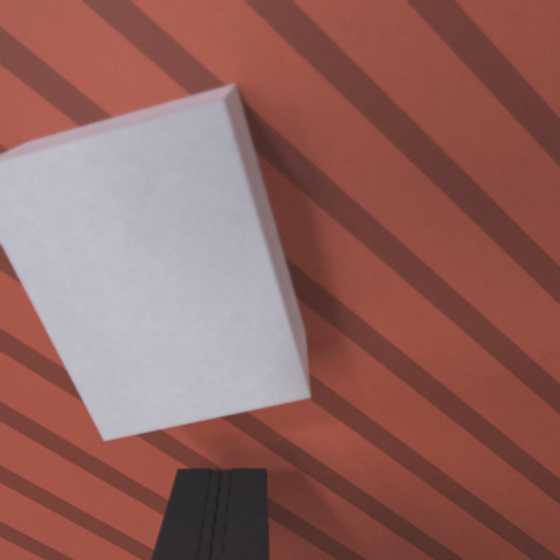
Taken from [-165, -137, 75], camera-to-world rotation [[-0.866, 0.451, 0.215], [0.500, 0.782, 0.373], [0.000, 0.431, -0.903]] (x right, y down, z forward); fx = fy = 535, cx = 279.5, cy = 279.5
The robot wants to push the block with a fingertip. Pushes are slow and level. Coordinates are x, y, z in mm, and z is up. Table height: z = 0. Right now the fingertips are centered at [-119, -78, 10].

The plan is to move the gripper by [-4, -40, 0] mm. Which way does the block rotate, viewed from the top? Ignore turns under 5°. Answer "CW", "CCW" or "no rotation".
CW

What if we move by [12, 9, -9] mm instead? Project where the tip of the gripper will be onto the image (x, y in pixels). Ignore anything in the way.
[204, 523]
